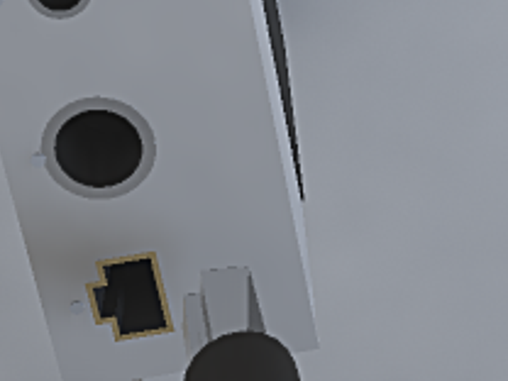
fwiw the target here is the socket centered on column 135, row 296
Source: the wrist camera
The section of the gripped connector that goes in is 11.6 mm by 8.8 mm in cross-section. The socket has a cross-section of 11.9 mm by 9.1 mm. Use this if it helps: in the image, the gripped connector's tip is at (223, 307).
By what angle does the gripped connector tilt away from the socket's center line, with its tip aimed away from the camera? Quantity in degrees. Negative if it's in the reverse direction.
+6

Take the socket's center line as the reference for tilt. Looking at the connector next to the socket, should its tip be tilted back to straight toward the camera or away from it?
Its tip should be tilted back toward the camera.

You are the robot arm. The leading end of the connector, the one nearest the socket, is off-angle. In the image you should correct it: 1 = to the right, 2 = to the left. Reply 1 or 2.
1

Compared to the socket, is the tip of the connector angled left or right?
Left.

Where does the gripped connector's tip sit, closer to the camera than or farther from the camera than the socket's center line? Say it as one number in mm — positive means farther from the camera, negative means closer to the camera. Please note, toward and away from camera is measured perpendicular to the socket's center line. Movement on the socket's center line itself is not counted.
-5.7

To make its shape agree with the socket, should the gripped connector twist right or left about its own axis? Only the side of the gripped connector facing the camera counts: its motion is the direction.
Left

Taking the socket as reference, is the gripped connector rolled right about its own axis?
Yes
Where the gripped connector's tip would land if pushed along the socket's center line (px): (223, 266)
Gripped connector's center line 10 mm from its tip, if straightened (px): (223, 365)
